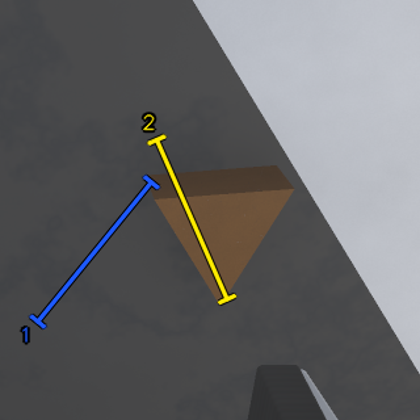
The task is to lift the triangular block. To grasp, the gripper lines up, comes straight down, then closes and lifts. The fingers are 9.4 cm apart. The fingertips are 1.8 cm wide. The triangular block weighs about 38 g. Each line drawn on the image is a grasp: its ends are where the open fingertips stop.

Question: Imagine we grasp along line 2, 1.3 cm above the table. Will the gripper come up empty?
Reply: No
